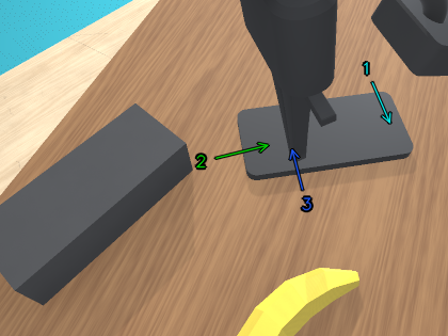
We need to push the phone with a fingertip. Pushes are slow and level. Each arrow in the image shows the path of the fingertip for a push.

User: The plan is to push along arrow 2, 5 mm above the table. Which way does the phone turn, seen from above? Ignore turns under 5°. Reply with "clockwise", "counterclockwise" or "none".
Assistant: none
